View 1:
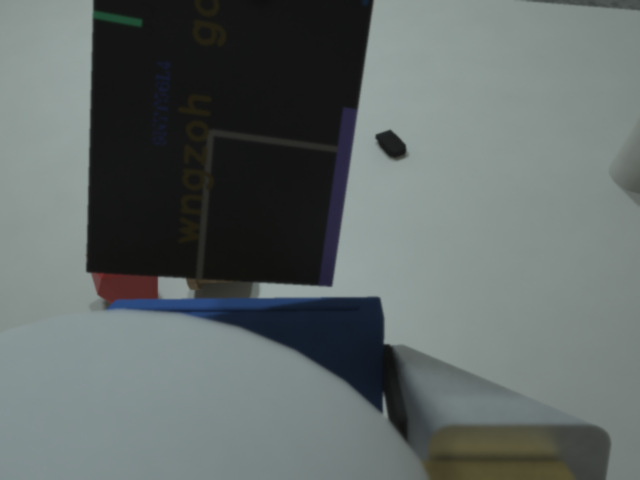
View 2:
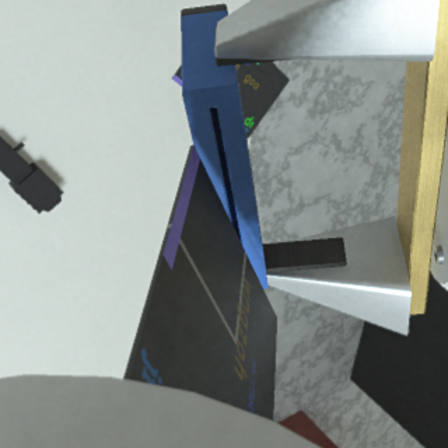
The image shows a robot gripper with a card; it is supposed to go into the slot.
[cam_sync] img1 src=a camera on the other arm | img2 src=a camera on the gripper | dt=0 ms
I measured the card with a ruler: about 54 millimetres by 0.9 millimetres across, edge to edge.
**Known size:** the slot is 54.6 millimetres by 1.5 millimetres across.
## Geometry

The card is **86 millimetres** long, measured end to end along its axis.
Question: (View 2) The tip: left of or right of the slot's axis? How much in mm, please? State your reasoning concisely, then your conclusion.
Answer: Tip at (238, 240), slot at (231, 204)
Gap along the axis ≈ 7.7 mm
Pushed straight in, it lands at (236, 219)
Its miss has a component of 3.3 px right
Scale that way ≈ 4.01 px/mm
Offset = 3.3 / 4.01 = 0.8 mm
Answer: 0.8 mm right
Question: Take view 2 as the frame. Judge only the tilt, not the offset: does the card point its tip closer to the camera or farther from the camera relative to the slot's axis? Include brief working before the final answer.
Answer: If it were straight, the card would be seen about 43° from end-on
It's seen about 35° from end-on
Its tail end leans 43 - 35 = 8° closer to the camera, so its tip points farther from the camera
Answer: Farther
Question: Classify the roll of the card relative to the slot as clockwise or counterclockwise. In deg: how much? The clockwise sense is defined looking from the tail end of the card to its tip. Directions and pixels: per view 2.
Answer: 14 degrees counterclockwise
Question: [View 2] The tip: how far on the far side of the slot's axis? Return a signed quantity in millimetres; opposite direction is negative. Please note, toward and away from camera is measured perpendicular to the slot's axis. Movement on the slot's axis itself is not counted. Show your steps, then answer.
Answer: View 2: tip at (238, 240), slot at (231, 204)
View 1: tip at (216, 279), slot at (241, 309)
Let g be the gap along the axis, d the offset away from view 2's camera, and s the offset to the right in view 2
s ≈ 0.8 mm
In view 2 it looks 8.7 mm out along the axis: 0.64 g + 0.77 d = 8.7
In view 1 it looks -4.9 mm across the axis (right is positive): -0.95 d - 0.31 s = -4.9
Solving: g = 7.7 mm, d = 4.9 mm
Answer: 4.9
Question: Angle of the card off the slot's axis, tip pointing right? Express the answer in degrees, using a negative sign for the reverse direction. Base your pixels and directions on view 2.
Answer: 7
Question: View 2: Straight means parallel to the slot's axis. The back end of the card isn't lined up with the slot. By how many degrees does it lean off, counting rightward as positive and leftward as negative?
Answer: -7°
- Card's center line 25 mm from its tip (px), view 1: (226, 169)
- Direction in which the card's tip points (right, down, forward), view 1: [-0.13, 0.97, 0.21]
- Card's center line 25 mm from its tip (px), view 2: (229, 306)
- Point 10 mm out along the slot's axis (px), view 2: (234, 232)
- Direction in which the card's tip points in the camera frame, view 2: [0.00, -0.62, 0.78]
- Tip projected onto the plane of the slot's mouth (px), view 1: (220, 310)
